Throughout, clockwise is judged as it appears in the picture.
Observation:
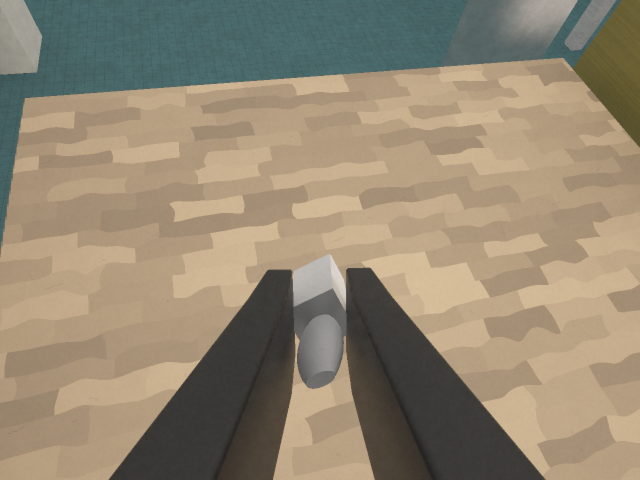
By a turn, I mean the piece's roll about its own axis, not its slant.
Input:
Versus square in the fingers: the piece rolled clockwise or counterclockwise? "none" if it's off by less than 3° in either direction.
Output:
counterclockwise
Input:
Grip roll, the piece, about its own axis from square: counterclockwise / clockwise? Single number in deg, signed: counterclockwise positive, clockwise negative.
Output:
26
